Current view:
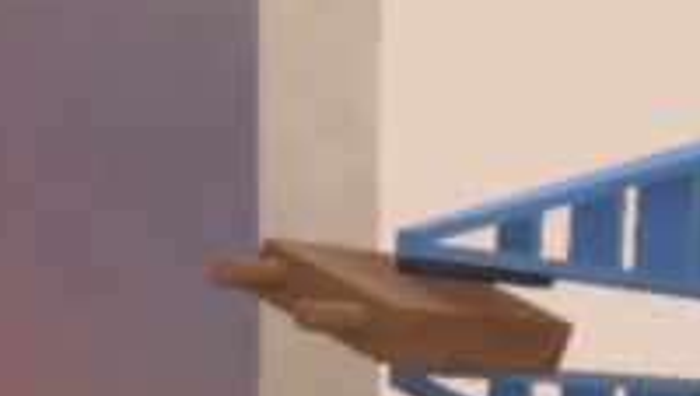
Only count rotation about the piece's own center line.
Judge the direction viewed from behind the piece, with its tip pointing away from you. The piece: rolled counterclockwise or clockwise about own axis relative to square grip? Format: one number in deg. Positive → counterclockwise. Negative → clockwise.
20
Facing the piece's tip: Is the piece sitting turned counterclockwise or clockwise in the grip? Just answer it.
Clockwise
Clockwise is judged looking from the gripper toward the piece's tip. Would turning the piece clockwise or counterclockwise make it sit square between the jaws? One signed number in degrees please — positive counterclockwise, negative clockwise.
-20
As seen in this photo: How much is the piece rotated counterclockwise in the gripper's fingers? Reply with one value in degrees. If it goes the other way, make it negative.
-20
